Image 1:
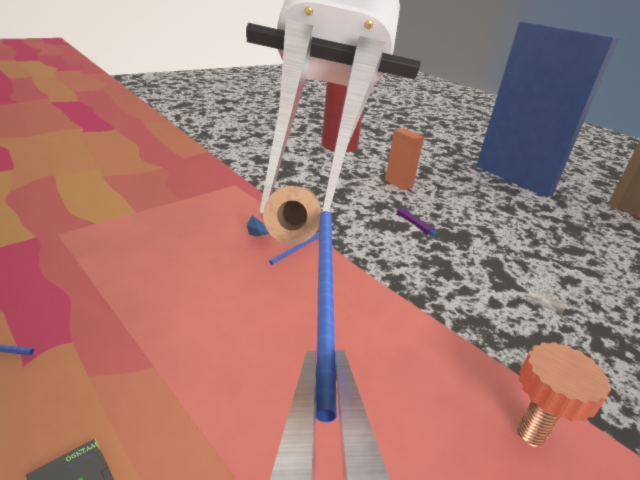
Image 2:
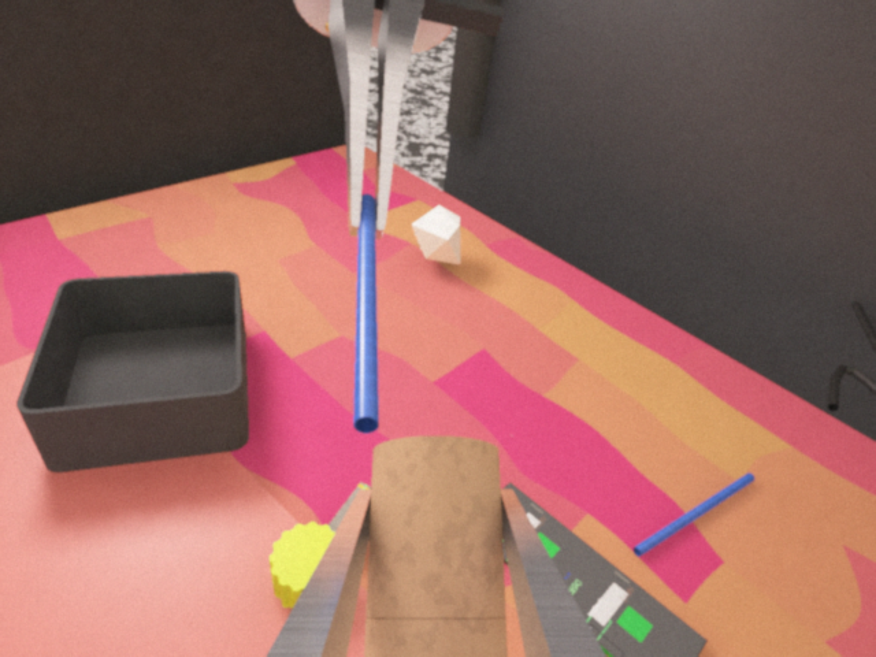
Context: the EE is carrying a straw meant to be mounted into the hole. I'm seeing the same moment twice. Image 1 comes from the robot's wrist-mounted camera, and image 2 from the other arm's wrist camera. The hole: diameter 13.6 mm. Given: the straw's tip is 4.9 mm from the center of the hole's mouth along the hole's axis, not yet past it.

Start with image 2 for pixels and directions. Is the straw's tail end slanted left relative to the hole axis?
Yes

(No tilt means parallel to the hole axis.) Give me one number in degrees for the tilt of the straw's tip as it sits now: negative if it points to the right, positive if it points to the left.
-3°

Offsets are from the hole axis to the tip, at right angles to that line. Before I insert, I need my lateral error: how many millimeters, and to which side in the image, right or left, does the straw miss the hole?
15 mm, left

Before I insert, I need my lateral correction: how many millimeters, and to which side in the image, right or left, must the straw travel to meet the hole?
15 mm, right

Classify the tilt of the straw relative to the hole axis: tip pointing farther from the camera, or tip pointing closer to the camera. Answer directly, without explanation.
Closer

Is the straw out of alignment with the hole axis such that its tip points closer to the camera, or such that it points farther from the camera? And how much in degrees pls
26° closer

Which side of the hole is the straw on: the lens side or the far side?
the lens side

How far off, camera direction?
2 mm too close to the camera.
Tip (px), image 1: [325, 216]
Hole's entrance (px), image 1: [292, 215]
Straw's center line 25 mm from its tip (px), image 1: [325, 248]
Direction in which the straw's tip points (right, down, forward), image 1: [0.01, -0.55, 0.83]
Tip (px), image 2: [366, 425]
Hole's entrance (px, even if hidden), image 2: [436, 451]
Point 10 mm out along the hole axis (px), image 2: [436, 405]
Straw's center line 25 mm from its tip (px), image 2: [366, 346]
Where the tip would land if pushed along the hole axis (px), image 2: [365, 448]
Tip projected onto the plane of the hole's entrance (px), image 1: [325, 215]

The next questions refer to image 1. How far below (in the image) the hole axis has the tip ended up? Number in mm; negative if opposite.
0
